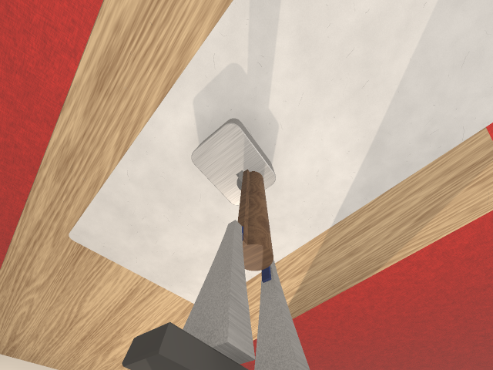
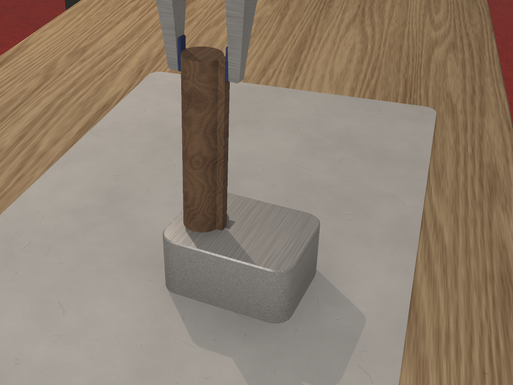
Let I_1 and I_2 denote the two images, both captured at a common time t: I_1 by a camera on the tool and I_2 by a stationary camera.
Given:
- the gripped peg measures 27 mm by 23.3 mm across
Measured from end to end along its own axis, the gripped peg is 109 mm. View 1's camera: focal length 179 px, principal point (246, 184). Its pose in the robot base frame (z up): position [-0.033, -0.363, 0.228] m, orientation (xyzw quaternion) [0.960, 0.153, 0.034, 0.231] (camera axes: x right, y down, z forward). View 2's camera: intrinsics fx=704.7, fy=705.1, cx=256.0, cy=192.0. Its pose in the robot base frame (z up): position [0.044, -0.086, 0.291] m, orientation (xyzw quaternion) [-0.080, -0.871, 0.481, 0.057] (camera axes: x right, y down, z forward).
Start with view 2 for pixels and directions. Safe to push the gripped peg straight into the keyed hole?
No. Move the gripped peg 3.7 mm right and 6.5 mm to the far side. Then guide it straight in.
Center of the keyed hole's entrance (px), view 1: (248, 183)
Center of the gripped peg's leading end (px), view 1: (253, 180)
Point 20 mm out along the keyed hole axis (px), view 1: (248, 191)
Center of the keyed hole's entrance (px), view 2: (208, 218)
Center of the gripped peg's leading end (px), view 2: (202, 221)
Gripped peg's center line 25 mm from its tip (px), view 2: (202, 187)
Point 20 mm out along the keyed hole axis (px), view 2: (207, 191)
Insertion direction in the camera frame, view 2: [-0.02, 0.85, 0.53]
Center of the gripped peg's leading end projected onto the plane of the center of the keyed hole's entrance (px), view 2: (202, 224)
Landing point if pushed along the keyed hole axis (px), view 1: (253, 179)
